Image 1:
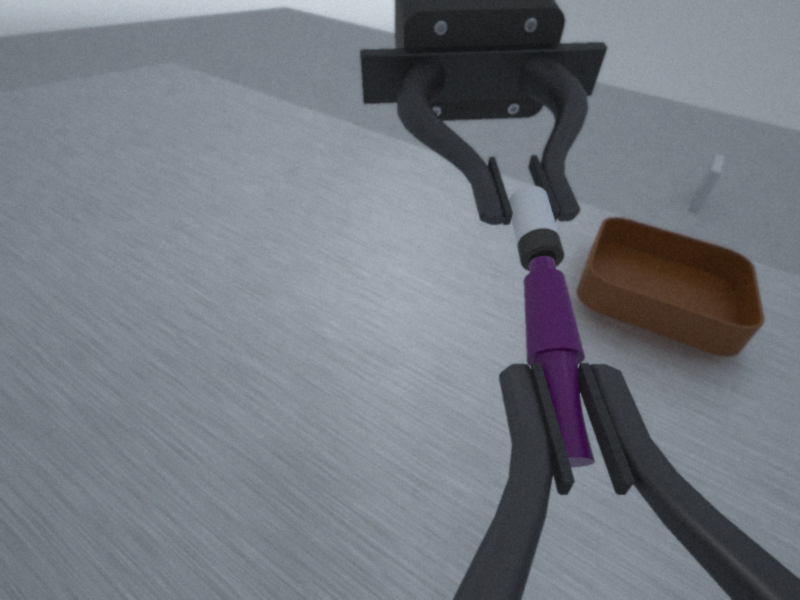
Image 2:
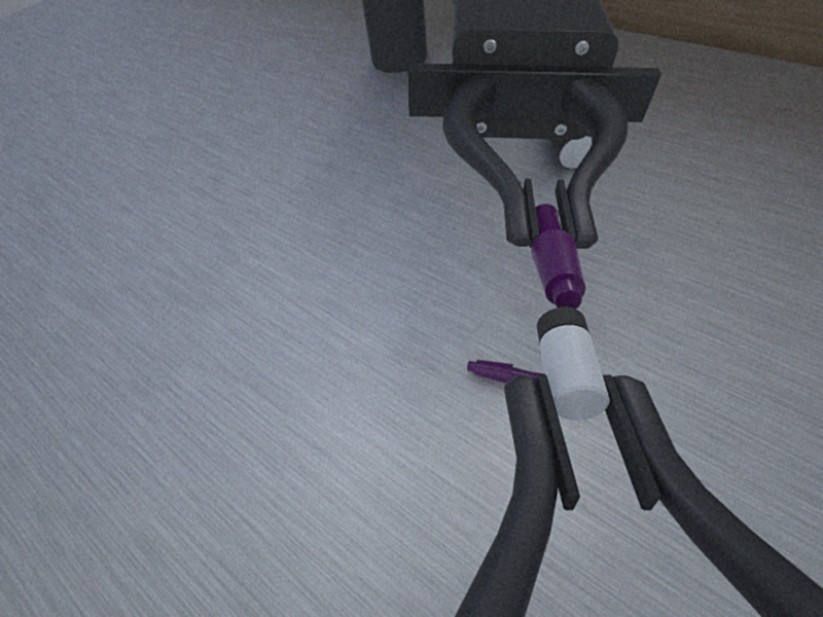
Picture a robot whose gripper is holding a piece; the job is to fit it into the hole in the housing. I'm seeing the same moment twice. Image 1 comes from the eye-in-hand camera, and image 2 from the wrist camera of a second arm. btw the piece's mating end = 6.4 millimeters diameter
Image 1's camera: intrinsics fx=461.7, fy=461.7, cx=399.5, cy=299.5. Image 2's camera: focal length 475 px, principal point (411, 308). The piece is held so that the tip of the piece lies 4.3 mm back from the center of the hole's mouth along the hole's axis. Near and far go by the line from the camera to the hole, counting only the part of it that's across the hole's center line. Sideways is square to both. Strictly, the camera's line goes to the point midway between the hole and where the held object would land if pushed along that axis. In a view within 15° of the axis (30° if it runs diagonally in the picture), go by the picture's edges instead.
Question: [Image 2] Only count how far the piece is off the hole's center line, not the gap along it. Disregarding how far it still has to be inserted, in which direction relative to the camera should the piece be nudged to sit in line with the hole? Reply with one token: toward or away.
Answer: away
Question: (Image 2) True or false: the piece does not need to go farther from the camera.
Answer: False
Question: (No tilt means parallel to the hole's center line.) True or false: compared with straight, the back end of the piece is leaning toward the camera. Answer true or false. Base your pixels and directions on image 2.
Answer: false
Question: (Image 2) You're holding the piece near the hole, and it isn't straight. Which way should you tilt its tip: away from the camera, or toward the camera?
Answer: away
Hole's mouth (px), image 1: (542, 259)
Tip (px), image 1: (541, 263)
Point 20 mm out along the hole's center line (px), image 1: (558, 321)
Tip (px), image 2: (568, 301)
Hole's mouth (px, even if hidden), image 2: (560, 323)
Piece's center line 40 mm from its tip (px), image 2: (547, 228)
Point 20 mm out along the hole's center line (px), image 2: (548, 272)
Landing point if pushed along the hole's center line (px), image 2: (571, 313)
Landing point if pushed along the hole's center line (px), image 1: (538, 250)
